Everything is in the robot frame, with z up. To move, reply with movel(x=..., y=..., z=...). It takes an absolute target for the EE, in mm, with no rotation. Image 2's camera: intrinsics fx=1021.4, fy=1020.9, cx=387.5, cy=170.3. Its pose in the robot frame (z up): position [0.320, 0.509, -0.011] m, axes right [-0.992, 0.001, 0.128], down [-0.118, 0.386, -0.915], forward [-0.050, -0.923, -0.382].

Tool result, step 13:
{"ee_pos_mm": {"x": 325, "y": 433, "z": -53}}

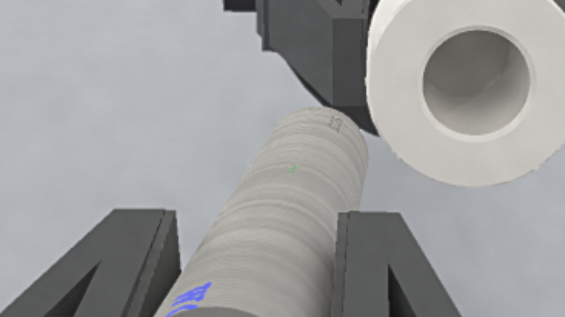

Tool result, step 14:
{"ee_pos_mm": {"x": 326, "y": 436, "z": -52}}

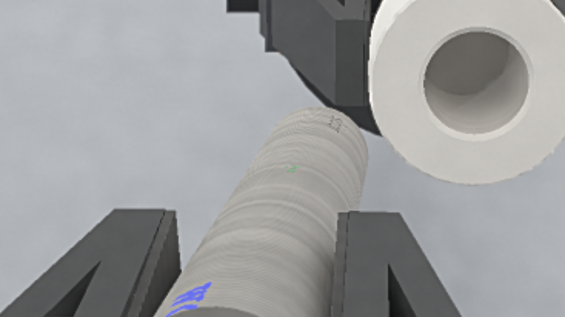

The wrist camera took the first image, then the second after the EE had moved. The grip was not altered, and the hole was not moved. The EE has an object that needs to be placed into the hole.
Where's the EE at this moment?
{"x": 326, "y": 436, "z": -52}
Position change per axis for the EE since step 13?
{"x": 1, "y": 3, "z": 1}
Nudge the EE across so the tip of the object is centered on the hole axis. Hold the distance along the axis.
movel(x=308, y=435, z=-42)
